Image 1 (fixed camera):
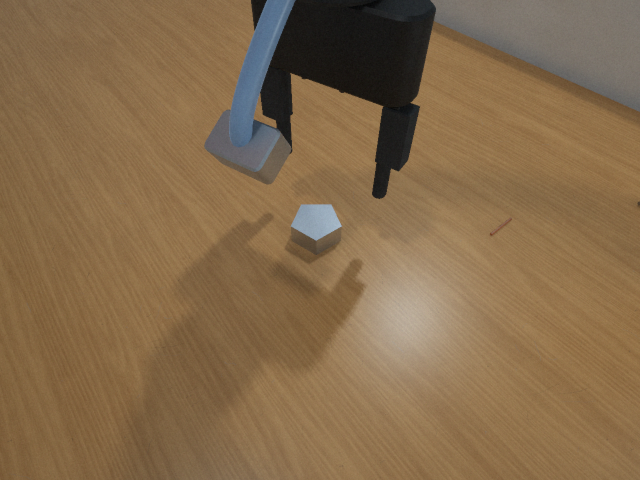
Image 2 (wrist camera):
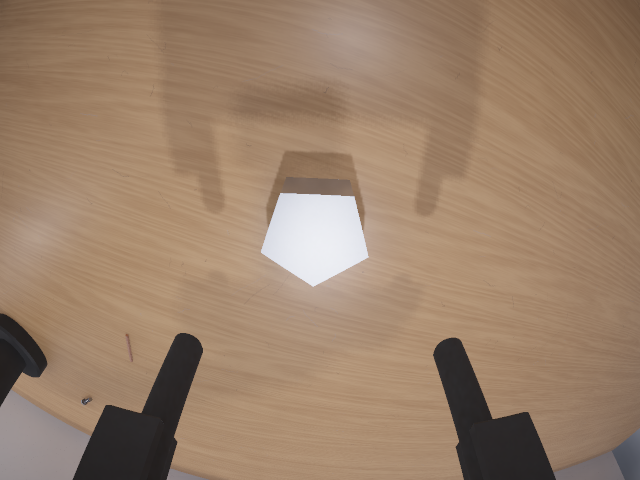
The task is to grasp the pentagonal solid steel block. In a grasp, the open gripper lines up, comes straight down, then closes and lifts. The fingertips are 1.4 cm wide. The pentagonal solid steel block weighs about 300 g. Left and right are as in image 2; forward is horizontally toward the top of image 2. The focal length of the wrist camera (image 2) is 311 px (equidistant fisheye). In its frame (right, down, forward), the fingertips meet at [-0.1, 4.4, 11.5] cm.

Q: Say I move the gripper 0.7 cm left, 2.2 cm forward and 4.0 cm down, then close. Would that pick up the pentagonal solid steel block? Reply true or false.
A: false
